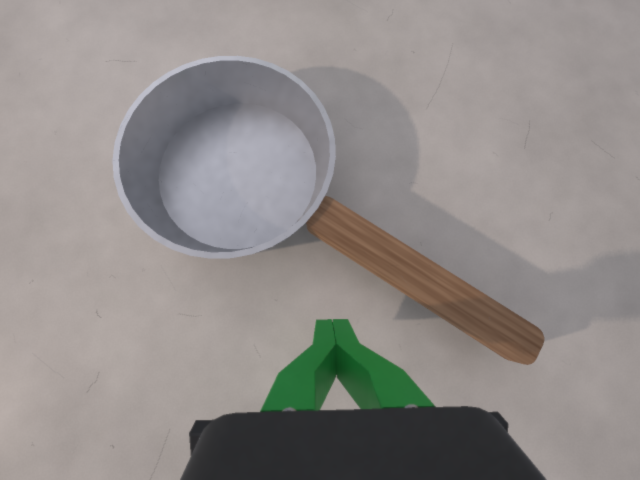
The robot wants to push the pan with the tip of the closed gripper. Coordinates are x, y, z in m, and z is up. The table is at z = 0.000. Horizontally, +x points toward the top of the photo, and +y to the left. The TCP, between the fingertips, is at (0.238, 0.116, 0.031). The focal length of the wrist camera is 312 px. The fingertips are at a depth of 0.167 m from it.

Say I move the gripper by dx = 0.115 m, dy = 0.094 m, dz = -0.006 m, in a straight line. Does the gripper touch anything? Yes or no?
Yes

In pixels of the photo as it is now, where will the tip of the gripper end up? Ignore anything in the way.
(180, 142)
